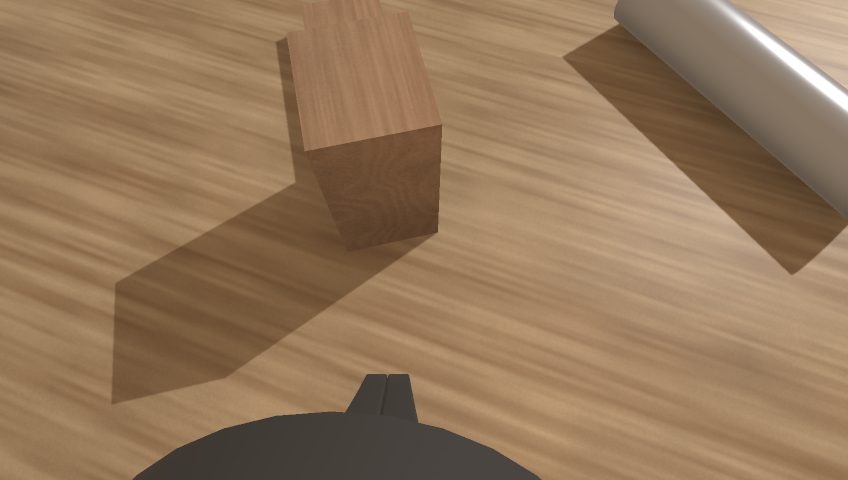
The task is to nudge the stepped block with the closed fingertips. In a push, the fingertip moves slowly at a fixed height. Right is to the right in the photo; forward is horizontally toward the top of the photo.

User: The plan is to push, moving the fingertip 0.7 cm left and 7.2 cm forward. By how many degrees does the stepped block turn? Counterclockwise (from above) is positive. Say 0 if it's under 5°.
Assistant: 0
